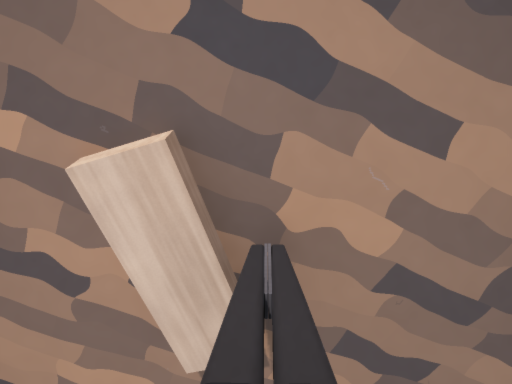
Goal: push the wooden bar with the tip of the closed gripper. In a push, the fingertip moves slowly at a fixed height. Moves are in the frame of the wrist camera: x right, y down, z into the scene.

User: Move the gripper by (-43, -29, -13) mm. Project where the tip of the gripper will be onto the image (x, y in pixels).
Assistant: (170, 195)

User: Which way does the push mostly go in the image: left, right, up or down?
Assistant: left

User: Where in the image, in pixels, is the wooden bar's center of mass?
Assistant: (181, 269)

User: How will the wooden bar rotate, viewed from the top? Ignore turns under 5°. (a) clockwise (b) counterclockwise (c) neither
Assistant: b

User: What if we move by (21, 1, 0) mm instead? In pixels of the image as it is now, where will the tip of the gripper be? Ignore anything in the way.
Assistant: (310, 257)

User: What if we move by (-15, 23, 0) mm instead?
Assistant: (235, 303)
